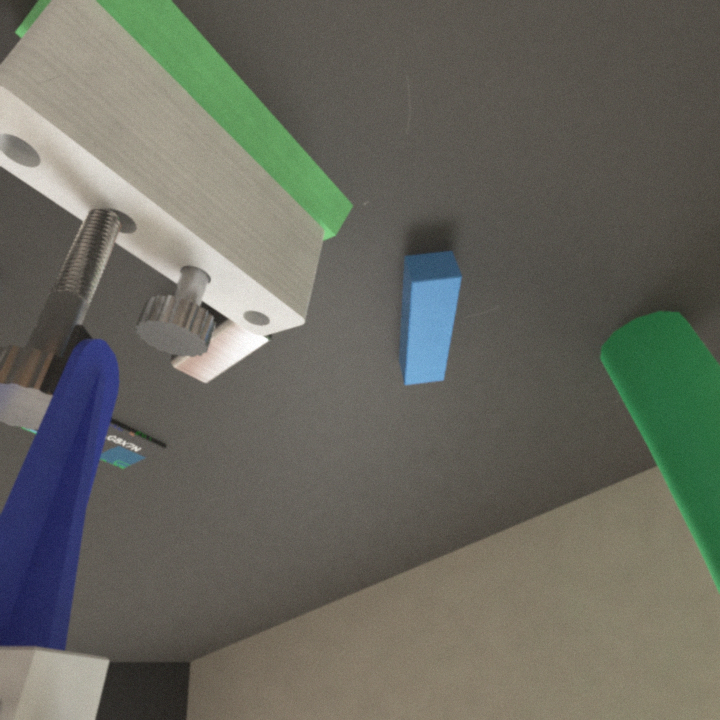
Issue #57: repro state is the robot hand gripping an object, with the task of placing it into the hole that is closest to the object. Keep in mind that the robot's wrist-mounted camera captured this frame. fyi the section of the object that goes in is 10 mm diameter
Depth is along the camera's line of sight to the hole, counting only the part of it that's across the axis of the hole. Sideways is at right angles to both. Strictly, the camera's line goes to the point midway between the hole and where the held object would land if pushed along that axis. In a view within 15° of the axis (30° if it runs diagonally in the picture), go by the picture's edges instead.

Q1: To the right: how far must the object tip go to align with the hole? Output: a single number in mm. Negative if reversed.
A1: 3.6

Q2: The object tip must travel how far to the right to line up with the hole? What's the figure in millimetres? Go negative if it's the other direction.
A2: 3.6

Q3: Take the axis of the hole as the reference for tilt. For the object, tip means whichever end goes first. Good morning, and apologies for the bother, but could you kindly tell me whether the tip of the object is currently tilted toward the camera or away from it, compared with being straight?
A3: Away

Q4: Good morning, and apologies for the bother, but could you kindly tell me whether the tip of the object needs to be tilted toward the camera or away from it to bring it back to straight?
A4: Toward

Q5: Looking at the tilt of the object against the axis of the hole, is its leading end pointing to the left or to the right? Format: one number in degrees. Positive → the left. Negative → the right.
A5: 2.2

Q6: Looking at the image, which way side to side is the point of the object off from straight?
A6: Left

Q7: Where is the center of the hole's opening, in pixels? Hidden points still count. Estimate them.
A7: [118, 221]

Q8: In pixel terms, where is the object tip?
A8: [105, 218]

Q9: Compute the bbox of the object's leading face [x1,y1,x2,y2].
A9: [88, 206, 121, 230]

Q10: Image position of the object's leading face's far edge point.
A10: [100, 228]

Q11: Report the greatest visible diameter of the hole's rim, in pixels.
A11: 40

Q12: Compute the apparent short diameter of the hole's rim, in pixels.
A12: 19

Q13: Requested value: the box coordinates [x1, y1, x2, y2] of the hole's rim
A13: [100, 208, 136, 233]

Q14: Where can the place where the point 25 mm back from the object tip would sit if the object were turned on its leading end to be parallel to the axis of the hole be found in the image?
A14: [72, 283]

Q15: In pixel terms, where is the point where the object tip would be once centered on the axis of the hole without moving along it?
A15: [116, 226]

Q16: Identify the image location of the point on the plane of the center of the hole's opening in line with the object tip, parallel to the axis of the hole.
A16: [107, 214]

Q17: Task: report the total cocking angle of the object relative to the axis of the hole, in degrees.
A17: 10.2
